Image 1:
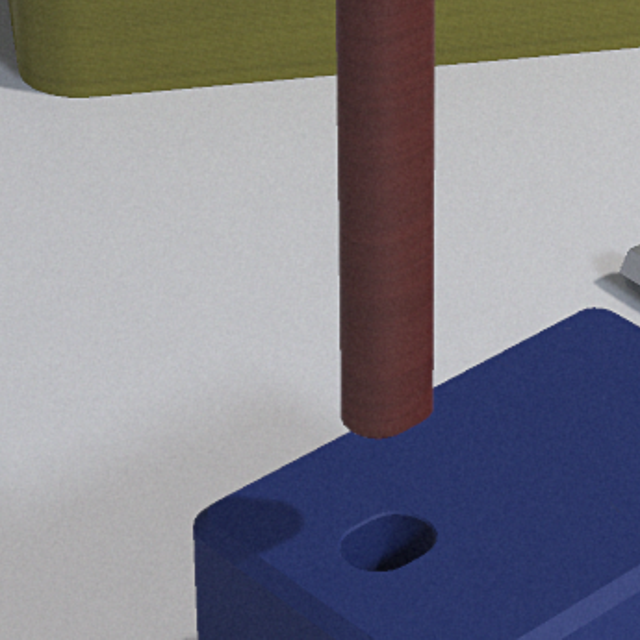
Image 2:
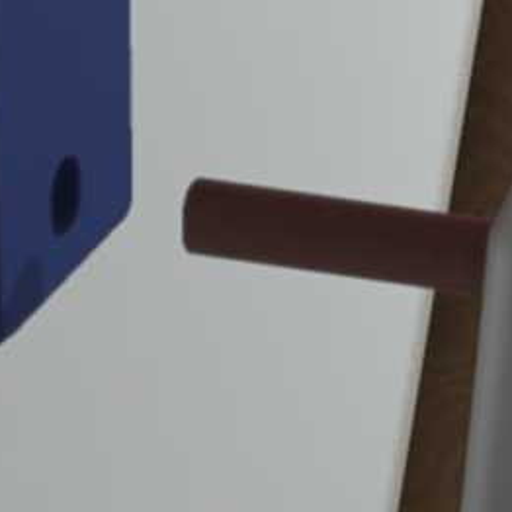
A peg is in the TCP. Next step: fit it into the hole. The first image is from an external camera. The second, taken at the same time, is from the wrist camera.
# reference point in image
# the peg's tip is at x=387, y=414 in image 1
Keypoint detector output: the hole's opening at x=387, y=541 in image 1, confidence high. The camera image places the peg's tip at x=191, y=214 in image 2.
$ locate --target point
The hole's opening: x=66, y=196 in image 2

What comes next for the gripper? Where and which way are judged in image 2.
It's lined up and straight, so push it straight in.
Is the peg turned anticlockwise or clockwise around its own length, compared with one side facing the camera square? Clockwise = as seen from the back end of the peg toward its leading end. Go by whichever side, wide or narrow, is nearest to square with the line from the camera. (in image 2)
anticlockwise
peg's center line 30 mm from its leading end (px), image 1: x=386, y=114
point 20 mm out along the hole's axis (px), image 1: x=386, y=353
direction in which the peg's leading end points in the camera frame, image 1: [0.00, 0.90, 0.44]
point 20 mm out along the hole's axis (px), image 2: x=251, y=223
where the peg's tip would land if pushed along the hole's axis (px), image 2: x=66, y=196
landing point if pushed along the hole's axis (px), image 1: x=387, y=540
